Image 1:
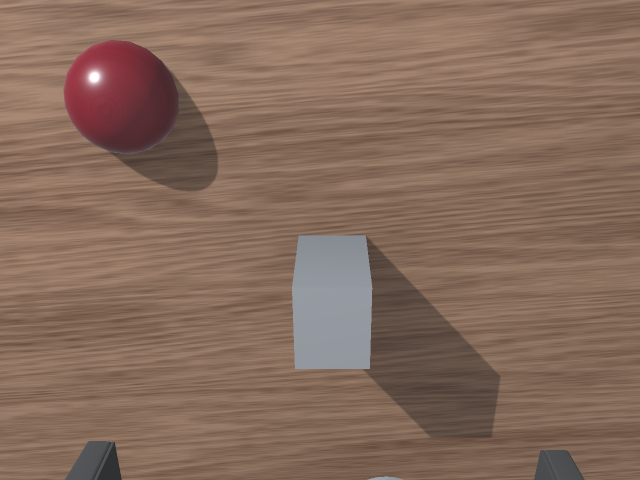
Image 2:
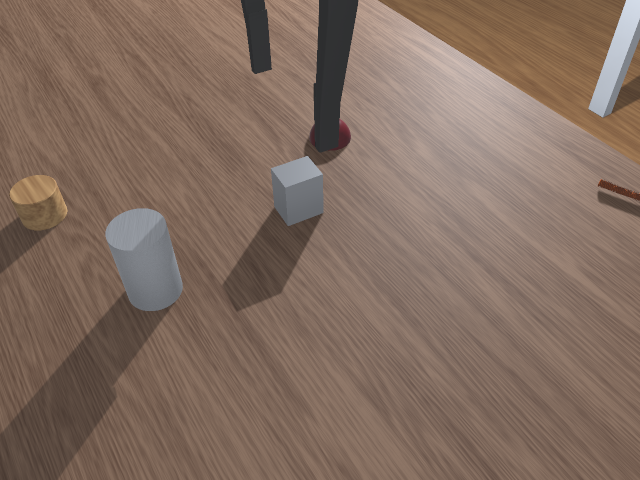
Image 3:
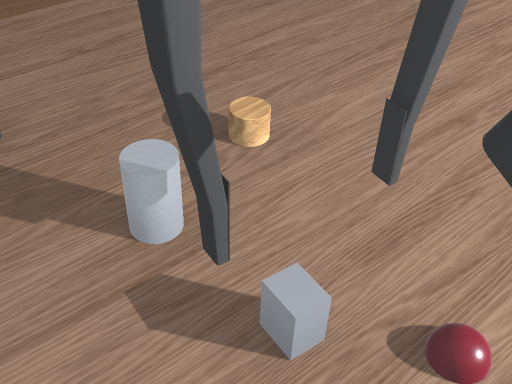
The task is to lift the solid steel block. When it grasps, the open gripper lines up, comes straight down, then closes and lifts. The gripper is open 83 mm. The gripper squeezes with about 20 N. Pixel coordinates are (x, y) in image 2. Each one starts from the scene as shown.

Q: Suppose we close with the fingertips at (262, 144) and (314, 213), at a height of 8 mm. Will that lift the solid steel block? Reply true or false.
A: true

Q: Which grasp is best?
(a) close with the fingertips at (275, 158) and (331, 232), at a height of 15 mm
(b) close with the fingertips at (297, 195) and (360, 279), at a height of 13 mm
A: (a)

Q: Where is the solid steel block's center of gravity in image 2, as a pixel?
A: (297, 191)

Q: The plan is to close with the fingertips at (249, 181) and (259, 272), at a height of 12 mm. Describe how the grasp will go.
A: The fingers miss it, and close on air.

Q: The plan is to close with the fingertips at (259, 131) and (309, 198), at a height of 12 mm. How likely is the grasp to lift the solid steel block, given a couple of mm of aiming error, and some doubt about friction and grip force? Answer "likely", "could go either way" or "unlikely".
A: unlikely

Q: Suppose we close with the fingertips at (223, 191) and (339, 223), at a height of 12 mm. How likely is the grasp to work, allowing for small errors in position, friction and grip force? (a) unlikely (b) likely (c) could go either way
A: a

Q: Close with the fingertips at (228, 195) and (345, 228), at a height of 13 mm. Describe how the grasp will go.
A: A finger catches its edge, and pushes it aside.

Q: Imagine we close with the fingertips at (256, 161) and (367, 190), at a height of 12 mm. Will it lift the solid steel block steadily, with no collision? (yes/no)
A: no

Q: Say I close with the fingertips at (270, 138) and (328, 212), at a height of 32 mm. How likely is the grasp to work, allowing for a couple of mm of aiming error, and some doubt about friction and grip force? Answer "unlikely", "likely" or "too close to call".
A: too close to call

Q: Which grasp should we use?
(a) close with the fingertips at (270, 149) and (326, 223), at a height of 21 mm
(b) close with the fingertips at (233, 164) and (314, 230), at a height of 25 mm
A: (a)
